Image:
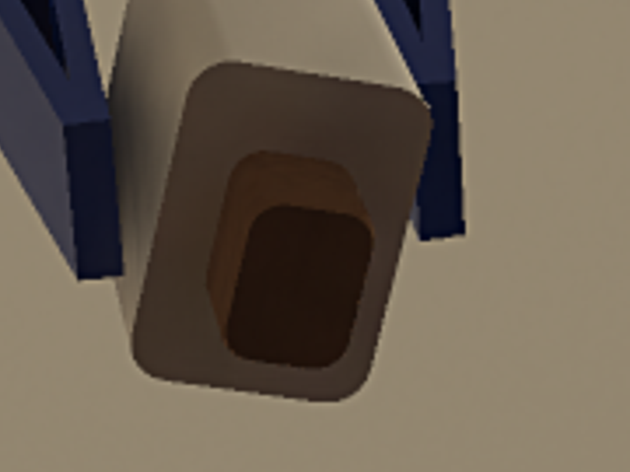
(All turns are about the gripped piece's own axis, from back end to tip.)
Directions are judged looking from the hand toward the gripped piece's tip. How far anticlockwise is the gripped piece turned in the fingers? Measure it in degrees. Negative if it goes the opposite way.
+17
